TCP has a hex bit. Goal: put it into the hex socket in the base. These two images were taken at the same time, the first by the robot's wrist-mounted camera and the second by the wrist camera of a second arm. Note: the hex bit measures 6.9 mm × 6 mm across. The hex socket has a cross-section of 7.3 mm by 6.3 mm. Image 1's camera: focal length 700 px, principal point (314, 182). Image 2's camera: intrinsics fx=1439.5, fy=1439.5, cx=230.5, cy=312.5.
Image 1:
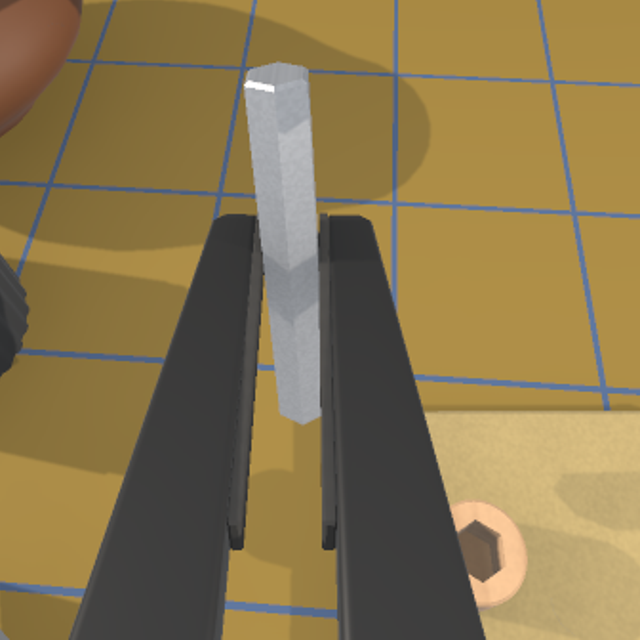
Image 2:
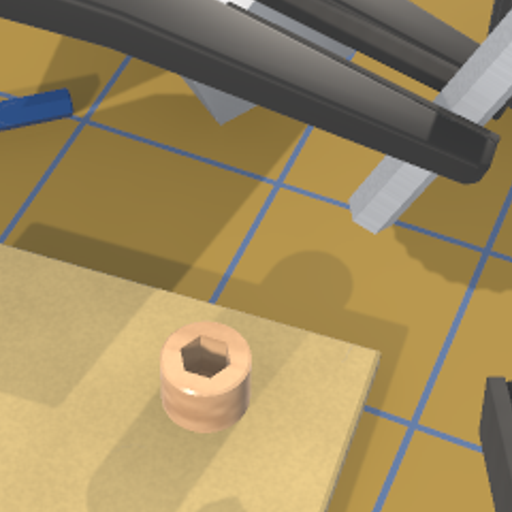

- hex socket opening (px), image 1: (479, 550)
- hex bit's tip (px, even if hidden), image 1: (303, 405)
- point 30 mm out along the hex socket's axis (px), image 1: (536, 502)
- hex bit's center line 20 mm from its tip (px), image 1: (293, 284)
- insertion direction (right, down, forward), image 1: [0.01, 0.58, 0.82]
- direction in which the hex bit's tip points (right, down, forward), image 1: [0.05, 0.86, 0.52]
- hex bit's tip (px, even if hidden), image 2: (368, 214)
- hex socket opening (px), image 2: (205, 356)
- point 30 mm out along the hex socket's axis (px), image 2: (204, 208)
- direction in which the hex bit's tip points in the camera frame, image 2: [-0.40, 0.48, 0.78]
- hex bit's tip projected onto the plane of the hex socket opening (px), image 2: (362, 264)
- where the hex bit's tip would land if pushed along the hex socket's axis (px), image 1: (305, 429)
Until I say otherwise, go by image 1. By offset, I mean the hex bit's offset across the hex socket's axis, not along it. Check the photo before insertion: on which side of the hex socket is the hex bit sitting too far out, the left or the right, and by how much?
The left, 23 mm
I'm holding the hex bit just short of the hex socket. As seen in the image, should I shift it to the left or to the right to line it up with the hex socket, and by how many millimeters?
To the right, 23 mm
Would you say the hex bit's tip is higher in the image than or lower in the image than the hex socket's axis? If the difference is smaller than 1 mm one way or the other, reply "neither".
higher
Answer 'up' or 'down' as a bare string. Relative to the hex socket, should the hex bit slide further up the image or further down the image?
down
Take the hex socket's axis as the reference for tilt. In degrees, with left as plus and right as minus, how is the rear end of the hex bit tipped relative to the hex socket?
+2.2°
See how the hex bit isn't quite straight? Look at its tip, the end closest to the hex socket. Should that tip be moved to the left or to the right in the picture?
Left
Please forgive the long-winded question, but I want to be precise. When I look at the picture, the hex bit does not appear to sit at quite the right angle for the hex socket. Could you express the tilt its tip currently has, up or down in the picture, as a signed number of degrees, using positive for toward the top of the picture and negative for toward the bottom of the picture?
-23.6°
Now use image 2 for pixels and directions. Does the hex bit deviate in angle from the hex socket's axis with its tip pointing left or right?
left
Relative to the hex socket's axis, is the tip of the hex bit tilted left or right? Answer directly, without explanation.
left
